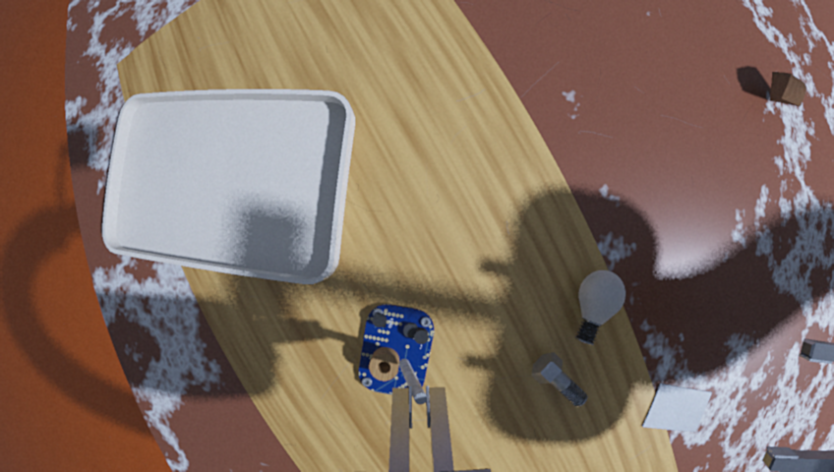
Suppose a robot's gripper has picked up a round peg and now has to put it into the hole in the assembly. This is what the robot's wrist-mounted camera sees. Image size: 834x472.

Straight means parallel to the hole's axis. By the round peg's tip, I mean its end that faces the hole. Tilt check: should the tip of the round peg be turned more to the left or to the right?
right
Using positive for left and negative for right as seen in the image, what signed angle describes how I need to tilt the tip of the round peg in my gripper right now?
-9°
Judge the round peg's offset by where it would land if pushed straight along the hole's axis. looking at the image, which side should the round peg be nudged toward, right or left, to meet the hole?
left
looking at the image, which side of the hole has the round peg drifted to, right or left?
right
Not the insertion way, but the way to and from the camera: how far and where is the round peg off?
5.0 mm too close to the camera
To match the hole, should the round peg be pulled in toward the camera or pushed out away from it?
Pushed out
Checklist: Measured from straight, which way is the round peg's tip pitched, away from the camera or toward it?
The tip is pitched 2° away from the camera.
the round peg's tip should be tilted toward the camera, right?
yes
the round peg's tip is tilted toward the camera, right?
no
